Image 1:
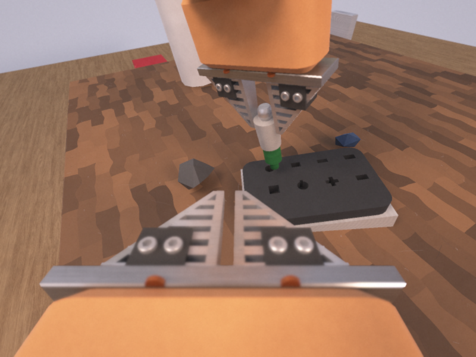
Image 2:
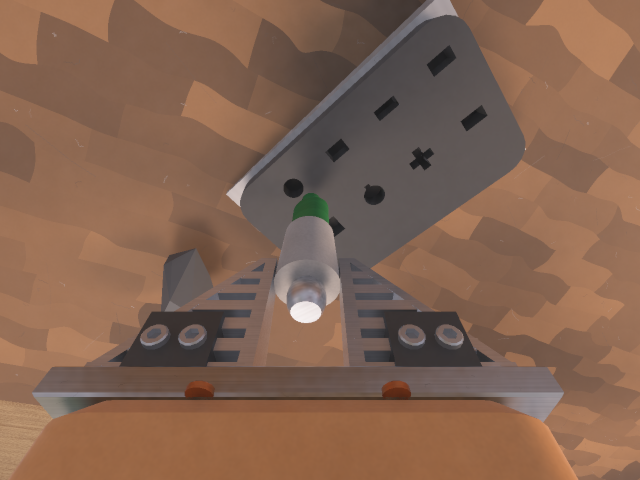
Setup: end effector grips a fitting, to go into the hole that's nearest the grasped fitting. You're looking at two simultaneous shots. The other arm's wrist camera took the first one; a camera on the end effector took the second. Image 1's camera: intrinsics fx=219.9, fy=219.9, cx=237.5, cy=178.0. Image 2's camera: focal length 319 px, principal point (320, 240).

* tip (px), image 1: (274, 166)
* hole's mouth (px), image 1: (269, 168)
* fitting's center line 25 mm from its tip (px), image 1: (271, 146)
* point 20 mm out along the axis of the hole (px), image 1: (268, 153)
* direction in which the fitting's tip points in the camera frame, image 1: [0.24, 0.65, 0.72]
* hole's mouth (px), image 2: (293, 188)
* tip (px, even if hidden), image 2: (311, 200)
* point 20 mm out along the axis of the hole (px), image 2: (292, 206)
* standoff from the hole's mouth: 0.0083 m
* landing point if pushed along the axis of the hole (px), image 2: (310, 193)
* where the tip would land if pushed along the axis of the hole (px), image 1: (275, 172)
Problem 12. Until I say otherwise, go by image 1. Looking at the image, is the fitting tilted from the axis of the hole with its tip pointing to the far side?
yes
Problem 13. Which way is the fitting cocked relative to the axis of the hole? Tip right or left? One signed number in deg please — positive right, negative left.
5
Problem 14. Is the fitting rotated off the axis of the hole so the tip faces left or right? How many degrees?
5° right
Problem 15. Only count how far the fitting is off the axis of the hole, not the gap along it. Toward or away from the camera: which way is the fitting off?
Toward the camera
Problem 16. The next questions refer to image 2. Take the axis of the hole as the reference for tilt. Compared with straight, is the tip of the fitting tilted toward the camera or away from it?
The tip is tilted 5° toward the camera.
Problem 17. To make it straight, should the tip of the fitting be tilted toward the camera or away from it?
The tip should be tilted 5° away from the camera.
